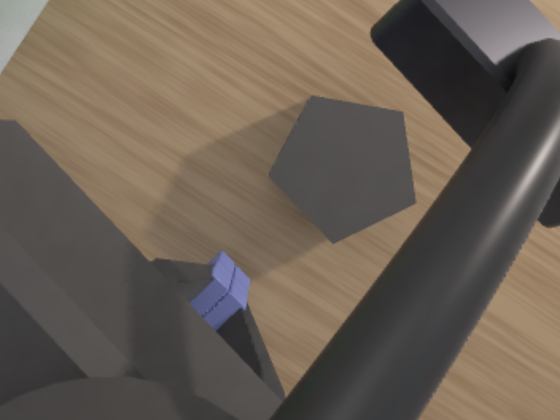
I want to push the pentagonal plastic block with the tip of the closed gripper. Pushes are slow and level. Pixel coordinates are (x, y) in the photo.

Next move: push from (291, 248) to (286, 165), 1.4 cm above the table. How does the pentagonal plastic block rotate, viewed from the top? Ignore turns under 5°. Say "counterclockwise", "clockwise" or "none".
clockwise
